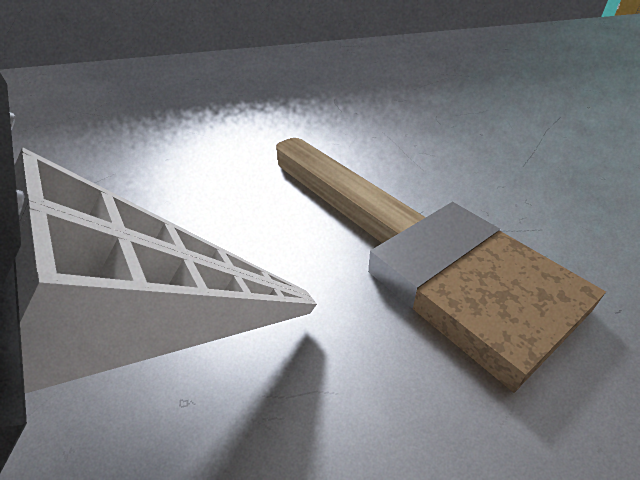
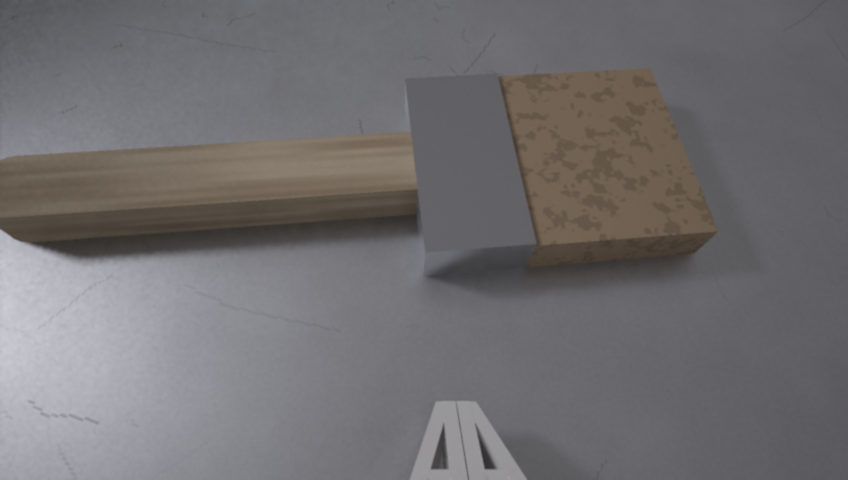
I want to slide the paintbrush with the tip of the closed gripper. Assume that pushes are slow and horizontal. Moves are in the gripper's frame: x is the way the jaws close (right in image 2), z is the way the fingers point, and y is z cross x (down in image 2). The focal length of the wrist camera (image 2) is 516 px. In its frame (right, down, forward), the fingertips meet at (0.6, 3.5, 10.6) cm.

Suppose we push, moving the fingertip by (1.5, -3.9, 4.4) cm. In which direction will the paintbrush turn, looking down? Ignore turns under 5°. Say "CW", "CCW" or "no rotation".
CCW

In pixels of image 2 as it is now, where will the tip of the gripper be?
(504, 175)
